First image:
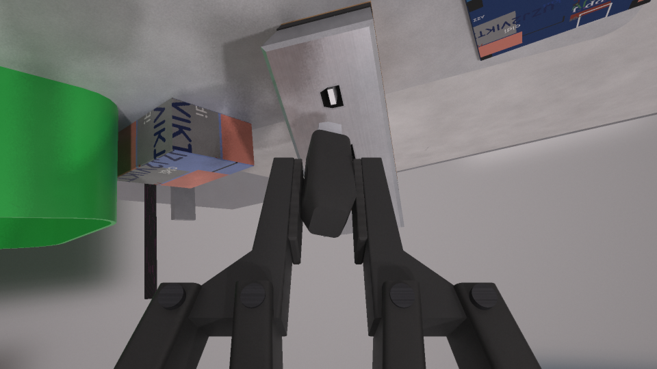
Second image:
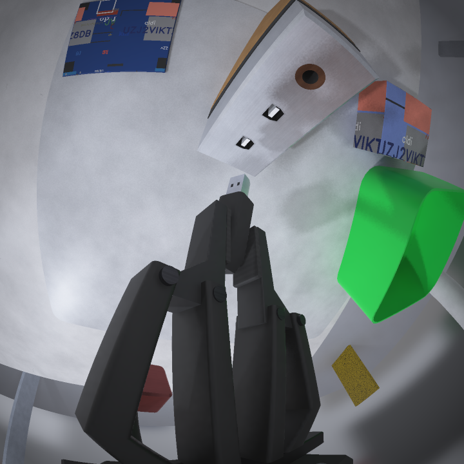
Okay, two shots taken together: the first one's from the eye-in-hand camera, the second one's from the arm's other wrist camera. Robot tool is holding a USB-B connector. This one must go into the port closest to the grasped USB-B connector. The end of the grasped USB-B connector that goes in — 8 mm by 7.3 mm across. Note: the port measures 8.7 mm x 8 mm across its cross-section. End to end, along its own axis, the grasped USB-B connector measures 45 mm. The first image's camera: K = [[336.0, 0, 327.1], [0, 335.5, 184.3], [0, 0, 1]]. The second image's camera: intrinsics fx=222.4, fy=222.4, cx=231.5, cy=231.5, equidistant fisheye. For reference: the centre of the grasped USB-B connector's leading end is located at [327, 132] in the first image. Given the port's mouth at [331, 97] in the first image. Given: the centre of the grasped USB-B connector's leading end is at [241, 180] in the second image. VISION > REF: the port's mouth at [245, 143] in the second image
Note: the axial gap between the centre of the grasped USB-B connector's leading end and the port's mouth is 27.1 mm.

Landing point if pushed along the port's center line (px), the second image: [247, 141]
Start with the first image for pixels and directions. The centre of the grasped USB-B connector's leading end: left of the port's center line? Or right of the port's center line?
Right
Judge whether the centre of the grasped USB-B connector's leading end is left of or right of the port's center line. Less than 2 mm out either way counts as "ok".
ok
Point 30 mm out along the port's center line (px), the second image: [238, 186]
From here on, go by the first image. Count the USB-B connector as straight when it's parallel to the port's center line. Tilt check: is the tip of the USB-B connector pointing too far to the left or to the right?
left
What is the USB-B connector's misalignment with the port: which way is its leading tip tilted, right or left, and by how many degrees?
Left, 4 degrees
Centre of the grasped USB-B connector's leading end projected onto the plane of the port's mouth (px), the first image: [332, 102]
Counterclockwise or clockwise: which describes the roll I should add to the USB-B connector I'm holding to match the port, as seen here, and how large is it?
Counterclockwise, 28°.
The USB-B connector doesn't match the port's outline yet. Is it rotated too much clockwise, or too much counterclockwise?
It's rotated too much clockwise.
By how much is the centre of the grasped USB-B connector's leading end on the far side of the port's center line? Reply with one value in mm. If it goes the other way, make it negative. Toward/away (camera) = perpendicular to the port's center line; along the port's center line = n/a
+2
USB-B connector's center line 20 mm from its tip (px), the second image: [233, 215]
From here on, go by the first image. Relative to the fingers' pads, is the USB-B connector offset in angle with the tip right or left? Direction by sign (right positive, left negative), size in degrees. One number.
0
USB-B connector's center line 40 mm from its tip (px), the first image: [327, 208]
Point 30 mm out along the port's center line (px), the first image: [325, 130]
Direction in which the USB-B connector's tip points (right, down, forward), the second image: [0.19, -0.88, 0.44]
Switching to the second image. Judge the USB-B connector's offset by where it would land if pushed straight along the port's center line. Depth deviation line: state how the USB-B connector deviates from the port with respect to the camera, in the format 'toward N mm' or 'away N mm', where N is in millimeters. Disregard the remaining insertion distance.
toward 2 mm
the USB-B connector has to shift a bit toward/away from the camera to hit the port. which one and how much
away, 2 mm
